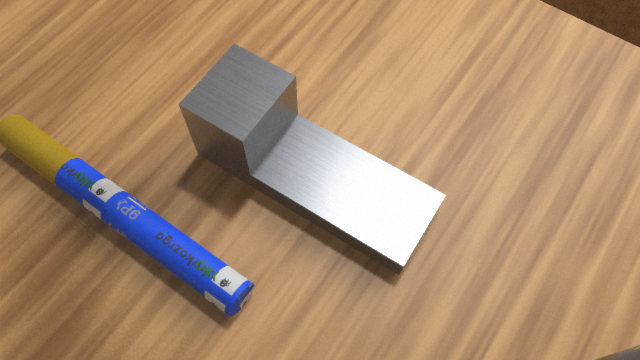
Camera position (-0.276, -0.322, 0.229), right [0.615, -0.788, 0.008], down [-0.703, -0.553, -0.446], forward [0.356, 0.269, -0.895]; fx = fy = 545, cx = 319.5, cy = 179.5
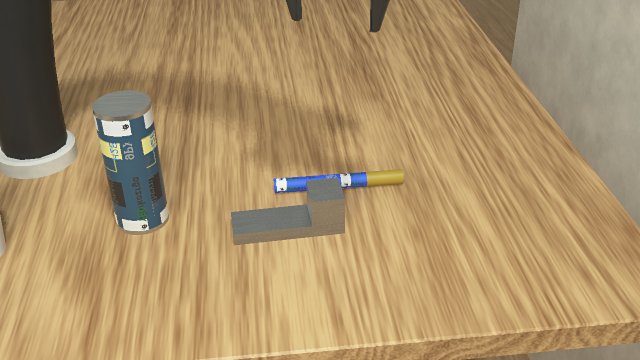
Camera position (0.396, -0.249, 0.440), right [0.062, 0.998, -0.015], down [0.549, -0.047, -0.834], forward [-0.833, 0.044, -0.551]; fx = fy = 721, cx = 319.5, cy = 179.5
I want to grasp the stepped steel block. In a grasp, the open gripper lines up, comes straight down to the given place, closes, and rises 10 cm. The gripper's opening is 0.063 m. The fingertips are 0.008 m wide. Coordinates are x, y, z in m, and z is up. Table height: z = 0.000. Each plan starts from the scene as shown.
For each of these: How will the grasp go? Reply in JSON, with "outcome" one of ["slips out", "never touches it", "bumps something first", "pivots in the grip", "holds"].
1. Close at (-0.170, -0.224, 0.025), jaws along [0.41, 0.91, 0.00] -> {"outcome": "slips out"}
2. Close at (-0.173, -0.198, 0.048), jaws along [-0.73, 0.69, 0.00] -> {"outcome": "never touches it"}
